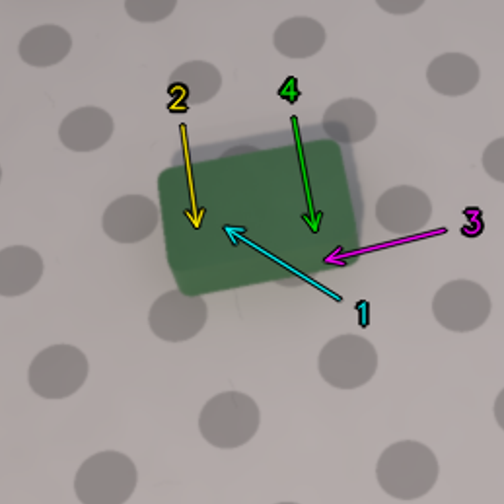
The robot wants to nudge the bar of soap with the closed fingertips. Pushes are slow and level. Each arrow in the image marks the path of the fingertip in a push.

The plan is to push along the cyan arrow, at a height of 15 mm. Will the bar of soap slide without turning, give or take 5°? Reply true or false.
false
